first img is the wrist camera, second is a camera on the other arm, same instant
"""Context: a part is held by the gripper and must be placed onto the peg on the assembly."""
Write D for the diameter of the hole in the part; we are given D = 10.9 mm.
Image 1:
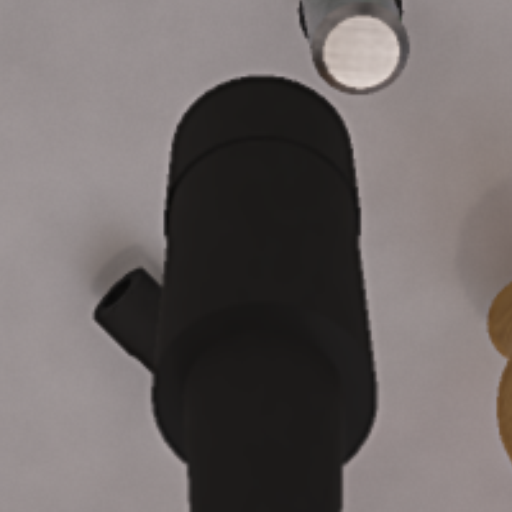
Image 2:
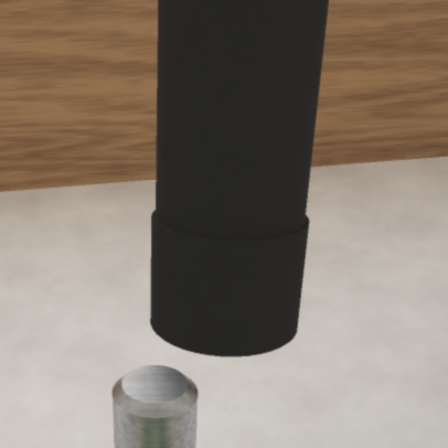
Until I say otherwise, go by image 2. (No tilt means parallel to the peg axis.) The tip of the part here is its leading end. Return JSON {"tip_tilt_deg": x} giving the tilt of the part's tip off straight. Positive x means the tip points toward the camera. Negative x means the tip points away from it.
{"tip_tilt_deg": 5}
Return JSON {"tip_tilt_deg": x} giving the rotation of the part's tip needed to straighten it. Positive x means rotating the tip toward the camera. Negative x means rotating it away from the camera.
{"tip_tilt_deg": -5}
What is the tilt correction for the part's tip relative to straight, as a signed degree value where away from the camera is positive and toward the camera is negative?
+5°
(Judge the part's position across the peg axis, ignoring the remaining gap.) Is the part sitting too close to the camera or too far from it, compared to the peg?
Too far
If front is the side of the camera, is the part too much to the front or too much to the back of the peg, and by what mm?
Too much to the back, 12.8 mm.
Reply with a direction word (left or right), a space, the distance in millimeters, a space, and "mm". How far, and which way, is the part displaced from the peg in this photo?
right 8.1 mm
